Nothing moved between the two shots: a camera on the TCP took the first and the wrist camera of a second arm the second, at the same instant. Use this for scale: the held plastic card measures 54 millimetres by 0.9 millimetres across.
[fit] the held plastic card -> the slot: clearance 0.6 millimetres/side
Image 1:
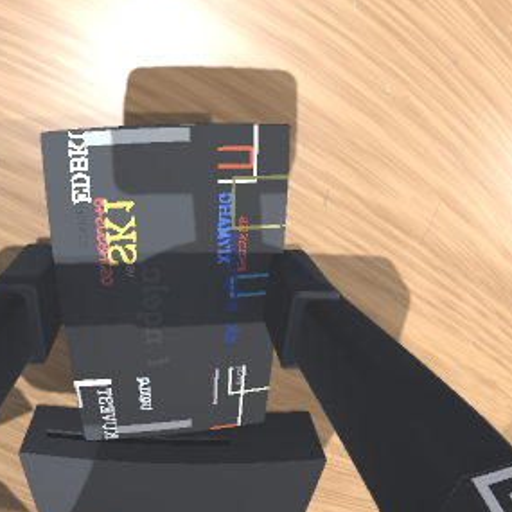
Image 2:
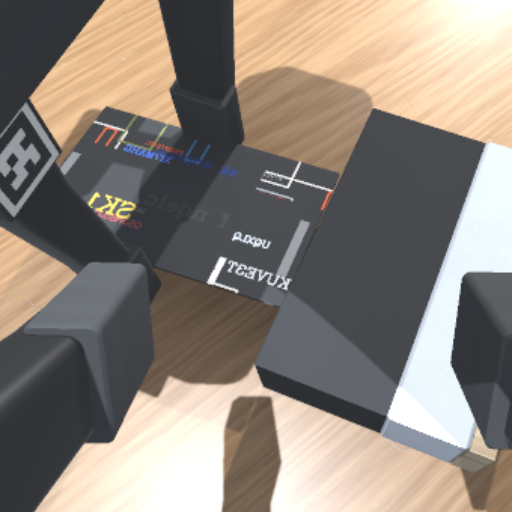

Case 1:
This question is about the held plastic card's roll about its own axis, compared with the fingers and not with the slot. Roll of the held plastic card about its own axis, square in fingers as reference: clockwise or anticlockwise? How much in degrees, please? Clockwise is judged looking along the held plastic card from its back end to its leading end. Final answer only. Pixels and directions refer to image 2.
anticlockwise, 7°
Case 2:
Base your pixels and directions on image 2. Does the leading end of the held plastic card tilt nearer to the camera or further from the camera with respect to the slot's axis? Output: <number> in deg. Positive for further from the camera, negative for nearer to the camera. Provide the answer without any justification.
1
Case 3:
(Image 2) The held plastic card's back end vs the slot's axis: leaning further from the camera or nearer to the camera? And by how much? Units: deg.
nearer, 1°
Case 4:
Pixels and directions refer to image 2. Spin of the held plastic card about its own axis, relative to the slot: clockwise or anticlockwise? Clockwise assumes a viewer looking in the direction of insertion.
anticlockwise
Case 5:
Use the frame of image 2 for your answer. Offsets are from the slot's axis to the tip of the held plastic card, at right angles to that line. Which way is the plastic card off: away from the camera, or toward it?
away
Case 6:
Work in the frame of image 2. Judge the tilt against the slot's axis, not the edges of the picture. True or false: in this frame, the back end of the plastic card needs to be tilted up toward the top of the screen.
True
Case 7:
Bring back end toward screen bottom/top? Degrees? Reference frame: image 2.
Toward screen top, 3°
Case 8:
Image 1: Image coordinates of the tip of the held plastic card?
(176, 432)
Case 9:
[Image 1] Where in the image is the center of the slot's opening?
(136, 439)
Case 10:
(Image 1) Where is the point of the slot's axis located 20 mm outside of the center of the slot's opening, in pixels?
(134, 389)
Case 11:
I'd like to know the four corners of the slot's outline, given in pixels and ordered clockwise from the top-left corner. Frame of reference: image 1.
(49, 430), (227, 438), (228, 443), (47, 435)
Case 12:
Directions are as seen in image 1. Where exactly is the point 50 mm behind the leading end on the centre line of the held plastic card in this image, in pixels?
(172, 280)
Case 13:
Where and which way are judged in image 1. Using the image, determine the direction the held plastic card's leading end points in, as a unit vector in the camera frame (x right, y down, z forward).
[0.02, 0.92, 0.40]
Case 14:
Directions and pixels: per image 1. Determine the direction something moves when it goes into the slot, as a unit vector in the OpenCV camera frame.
[-0.03, 0.92, 0.40]
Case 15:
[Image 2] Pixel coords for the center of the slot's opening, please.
(305, 269)
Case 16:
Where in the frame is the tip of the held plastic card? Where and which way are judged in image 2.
(312, 236)
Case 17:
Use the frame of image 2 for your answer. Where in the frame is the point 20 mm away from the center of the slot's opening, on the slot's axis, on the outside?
(244, 247)
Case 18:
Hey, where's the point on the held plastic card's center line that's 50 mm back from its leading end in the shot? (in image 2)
(164, 191)
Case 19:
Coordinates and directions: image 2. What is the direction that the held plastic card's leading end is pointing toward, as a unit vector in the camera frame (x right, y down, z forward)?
[0.95, 0.30, -0.13]
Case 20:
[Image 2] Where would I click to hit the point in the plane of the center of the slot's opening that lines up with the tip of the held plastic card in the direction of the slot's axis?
(320, 238)
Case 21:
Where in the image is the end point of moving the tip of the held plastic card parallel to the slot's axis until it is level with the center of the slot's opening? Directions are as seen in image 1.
(176, 438)
